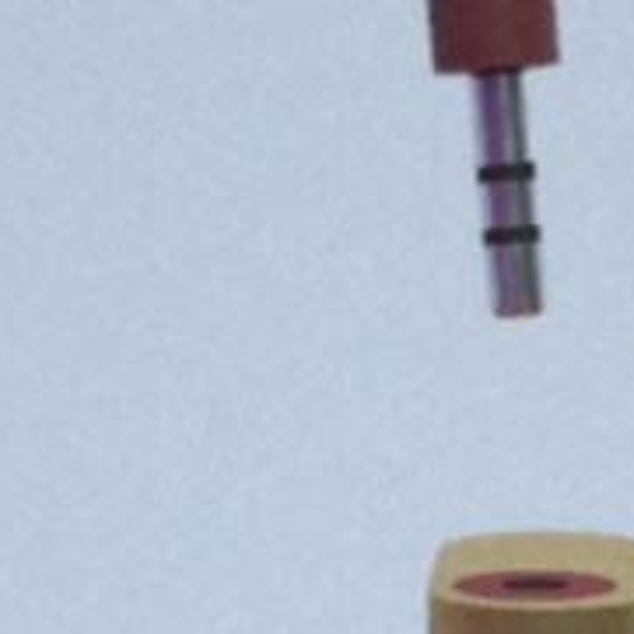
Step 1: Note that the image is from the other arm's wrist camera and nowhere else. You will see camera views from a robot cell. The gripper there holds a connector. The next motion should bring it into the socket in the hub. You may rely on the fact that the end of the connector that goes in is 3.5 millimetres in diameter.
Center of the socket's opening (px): (534, 585)
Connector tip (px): (519, 316)
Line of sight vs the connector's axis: 88°
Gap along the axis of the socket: 15.7 mm
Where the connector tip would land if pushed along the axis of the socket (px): (520, 577)

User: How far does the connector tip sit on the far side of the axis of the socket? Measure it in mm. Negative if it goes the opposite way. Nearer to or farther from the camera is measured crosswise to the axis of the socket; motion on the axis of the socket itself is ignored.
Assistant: 2.8

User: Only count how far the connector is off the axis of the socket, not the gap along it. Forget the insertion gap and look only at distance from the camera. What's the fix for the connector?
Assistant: Move it toward the camera.

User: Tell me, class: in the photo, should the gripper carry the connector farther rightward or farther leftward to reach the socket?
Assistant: It should carry it farther rightward.

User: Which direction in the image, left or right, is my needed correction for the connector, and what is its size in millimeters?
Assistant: Right, 0.9 mm

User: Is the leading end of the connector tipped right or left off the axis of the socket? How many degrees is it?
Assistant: Right, 5°

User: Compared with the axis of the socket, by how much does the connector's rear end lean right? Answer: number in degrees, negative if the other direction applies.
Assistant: -5

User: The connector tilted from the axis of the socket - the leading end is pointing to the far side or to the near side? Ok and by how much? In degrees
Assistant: Near side, 1°
